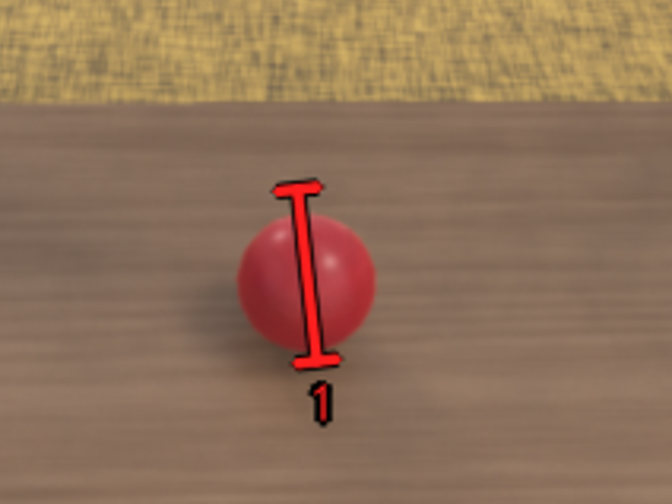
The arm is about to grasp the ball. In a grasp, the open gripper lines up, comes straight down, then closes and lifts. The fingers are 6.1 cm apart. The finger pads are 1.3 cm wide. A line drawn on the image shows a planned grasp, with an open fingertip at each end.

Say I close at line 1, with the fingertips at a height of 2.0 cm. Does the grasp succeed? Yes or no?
Yes
